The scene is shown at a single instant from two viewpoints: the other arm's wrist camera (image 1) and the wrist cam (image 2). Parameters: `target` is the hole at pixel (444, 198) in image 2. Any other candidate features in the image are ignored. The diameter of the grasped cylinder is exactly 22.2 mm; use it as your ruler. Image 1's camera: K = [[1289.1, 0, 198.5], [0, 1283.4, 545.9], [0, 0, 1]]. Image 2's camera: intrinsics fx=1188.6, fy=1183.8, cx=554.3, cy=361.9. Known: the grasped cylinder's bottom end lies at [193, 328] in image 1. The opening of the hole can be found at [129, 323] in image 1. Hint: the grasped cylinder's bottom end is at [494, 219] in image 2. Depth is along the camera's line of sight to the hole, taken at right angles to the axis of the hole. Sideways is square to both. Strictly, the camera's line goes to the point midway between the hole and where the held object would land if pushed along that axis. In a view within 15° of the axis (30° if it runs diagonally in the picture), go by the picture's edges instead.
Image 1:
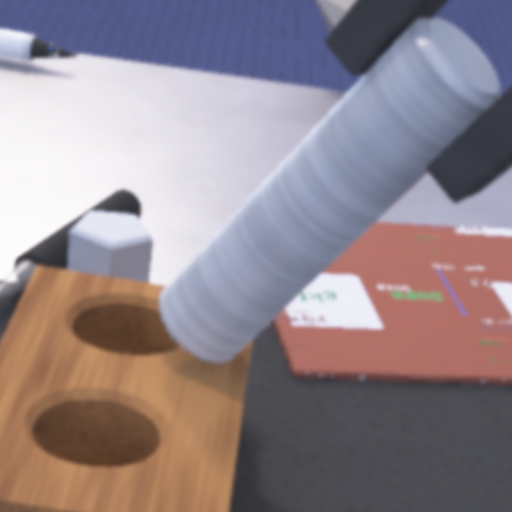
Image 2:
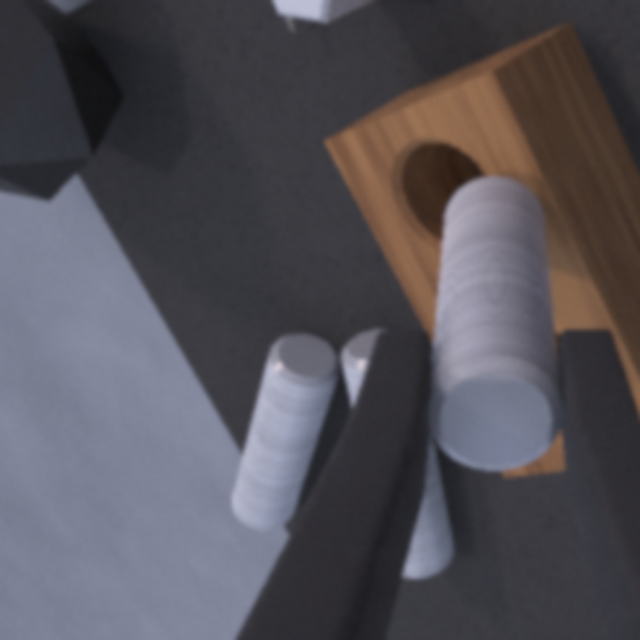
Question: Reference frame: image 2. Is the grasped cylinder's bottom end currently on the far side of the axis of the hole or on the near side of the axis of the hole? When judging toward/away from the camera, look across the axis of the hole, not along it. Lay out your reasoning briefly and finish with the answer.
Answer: Image 2: tip at [494, 219], hole at [444, 198]
Image 1: tip at [193, 328], hole at [129, 323]
Let g be the gap along the axis, d the offset away from image 2's camera, and s the offset downward in image 2
s ≈ 10.8 mm
In image 2 it looks -6.3 mm out along the axis: 0.69 g + 0.72 d - 0.02 s = -6.3
In image 1 it looks 0.4 mm out along the axis: 0.88 g - 0.07 d - 0.46 s = 0.4
Solving: g = 5.0 mm, d = -13.3 mm
=> Near side
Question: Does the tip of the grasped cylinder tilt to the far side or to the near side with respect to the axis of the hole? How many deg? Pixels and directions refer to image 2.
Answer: 29° to the far side
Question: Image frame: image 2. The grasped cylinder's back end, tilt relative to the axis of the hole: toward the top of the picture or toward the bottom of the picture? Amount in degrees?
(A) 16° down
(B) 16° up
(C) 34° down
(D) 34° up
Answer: A
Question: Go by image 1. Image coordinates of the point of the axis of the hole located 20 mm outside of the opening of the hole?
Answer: [136, 244]
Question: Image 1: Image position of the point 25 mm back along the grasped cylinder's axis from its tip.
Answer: [261, 259]
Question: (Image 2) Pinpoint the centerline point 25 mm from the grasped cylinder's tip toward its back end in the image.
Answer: [494, 265]
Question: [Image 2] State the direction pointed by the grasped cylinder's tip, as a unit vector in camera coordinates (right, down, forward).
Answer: [-0.05, -0.49, 0.87]
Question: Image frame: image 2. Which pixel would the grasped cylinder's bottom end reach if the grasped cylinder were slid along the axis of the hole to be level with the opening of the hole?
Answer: [506, 210]
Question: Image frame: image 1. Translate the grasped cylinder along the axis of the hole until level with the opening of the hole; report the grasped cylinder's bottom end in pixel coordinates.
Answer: [191, 347]
